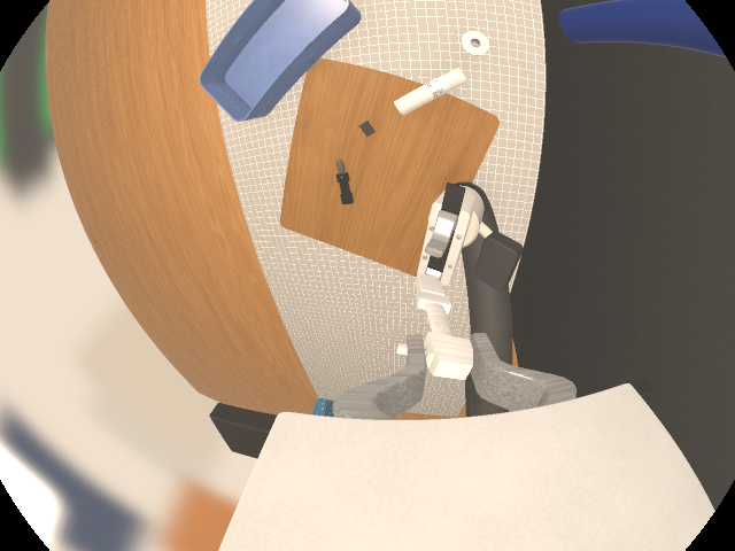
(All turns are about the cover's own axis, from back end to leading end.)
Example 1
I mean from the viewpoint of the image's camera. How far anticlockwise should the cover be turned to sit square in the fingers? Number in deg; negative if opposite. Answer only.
+14
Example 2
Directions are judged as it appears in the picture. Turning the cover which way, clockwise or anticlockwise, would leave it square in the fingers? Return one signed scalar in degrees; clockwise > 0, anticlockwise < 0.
-14
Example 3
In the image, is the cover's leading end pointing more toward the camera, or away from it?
away
